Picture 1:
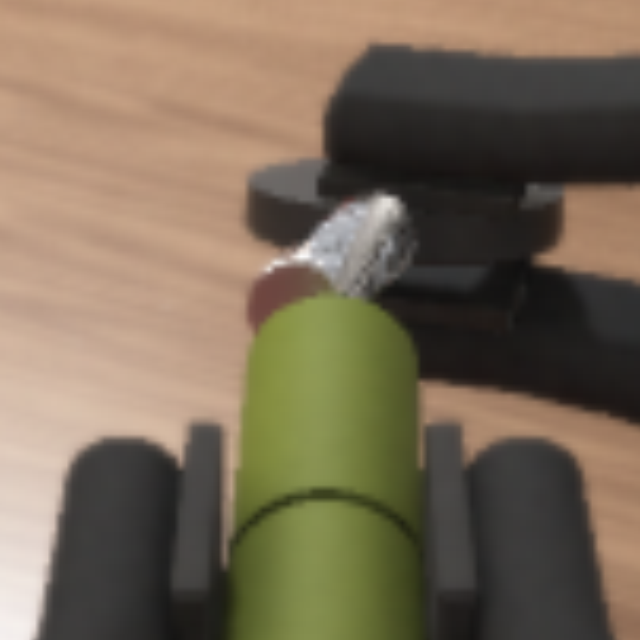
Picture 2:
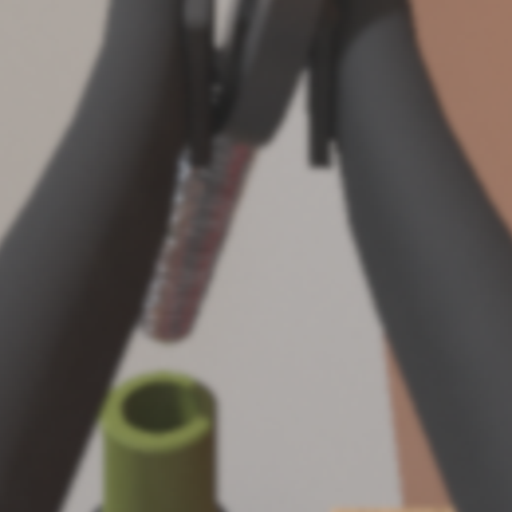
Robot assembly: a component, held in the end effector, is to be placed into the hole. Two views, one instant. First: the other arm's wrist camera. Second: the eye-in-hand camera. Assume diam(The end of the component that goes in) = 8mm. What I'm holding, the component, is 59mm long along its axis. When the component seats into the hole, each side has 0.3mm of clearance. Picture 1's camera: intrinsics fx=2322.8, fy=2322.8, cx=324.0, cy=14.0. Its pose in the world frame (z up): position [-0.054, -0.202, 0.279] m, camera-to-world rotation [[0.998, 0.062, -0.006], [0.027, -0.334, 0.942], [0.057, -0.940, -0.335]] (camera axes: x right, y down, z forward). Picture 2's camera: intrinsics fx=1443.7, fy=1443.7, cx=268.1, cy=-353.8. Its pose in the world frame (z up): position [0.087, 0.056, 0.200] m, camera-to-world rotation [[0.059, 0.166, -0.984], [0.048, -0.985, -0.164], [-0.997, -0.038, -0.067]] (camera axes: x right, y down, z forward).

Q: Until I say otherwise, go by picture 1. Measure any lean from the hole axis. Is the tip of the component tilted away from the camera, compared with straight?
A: No
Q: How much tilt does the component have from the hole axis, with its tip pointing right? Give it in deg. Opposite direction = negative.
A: -13
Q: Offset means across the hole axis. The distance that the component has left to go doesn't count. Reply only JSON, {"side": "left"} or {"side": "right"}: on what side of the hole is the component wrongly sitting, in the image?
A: {"side": "left"}
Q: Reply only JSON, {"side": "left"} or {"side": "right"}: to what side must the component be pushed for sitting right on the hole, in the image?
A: {"side": "right"}
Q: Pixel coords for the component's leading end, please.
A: [294, 310]
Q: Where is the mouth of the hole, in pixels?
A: [332, 368]
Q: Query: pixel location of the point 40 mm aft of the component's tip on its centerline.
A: [396, 216]
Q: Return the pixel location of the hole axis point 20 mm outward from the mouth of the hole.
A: [336, 241]
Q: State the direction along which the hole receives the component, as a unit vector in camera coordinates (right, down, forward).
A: [-0.02, 0.38, -0.93]
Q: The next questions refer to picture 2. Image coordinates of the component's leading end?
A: [161, 315]
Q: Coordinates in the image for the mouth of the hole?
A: [160, 406]
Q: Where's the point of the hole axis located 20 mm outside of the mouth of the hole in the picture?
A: [158, 234]
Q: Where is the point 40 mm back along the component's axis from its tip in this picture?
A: [264, 20]
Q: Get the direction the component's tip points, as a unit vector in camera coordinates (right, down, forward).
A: [-0.28, 0.89, 0.35]
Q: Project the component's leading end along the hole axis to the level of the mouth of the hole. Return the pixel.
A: [161, 387]
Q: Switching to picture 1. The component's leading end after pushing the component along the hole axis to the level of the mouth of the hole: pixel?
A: [290, 368]
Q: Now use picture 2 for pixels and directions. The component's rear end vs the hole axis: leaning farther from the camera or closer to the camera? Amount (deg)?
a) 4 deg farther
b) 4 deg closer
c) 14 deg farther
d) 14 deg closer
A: d
